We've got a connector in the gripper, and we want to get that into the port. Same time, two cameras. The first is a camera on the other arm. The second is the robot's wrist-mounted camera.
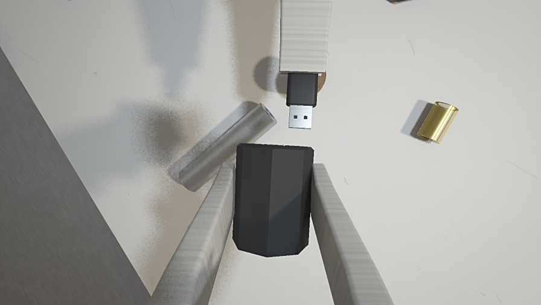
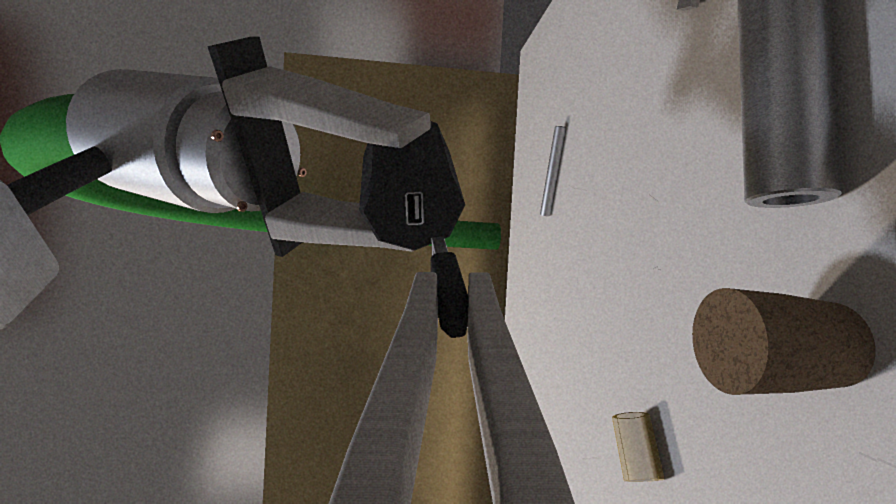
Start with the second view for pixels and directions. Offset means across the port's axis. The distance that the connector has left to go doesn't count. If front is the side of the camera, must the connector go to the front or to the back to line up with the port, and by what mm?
To the front, 13.2 mm.
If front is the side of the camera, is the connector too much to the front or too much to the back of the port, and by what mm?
Too much to the back, 13.2 mm.
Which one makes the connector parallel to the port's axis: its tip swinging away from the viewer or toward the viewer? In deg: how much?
0 degrees
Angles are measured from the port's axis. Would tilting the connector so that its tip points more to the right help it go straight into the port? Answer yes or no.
yes
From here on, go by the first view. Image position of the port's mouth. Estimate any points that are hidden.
(274, 144)
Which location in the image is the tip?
(299, 128)
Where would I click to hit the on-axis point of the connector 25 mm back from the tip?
(302, 81)
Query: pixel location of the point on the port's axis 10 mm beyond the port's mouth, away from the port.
(275, 125)
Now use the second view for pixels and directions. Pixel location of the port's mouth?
(414, 208)
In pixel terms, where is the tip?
(437, 249)
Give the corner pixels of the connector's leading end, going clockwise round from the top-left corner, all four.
(431, 237), (443, 235), (444, 262), (432, 263)
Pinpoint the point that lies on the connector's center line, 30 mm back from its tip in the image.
(452, 305)
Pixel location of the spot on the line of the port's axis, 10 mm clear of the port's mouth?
(416, 223)
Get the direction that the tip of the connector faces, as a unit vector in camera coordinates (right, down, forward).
[-0.17, -0.58, 0.80]
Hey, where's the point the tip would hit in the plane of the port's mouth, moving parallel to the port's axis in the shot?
(435, 235)
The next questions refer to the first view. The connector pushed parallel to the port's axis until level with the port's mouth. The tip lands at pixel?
(298, 146)
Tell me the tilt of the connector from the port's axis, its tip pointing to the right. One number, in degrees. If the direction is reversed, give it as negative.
0
